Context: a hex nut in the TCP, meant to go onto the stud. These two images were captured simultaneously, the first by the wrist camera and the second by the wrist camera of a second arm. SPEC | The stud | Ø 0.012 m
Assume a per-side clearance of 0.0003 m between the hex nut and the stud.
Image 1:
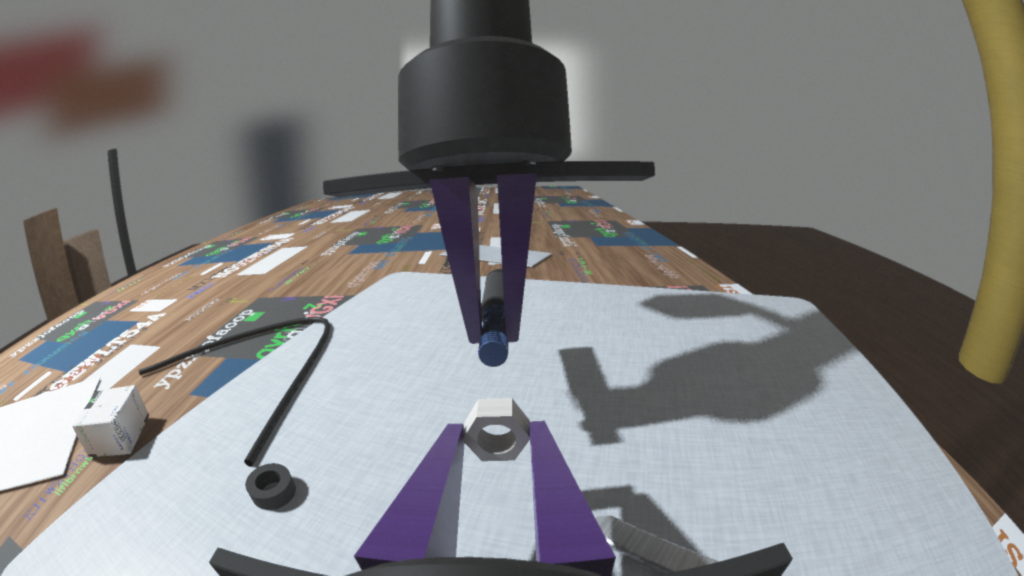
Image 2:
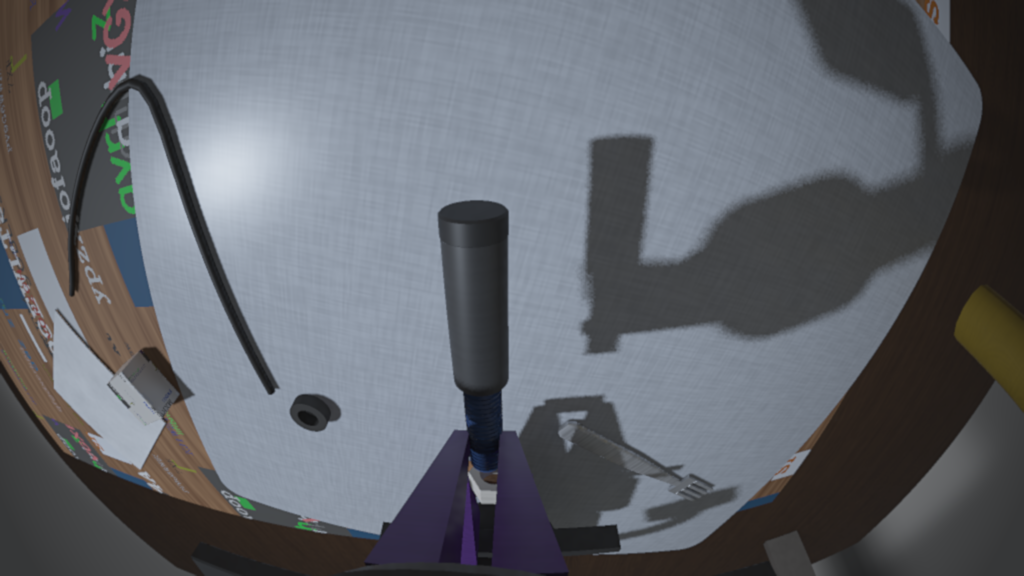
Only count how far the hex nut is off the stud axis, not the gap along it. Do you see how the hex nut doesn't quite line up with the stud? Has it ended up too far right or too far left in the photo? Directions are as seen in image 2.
It's ended up too far right.
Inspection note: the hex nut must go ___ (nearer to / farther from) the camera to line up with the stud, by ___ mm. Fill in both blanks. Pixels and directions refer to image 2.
Nearer to, 12.1 mm
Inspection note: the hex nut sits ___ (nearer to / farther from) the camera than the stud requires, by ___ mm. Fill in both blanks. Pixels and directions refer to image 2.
Farther from, 12.1 mm
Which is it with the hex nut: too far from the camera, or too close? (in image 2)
Too far from the camera, 12.1 mm.
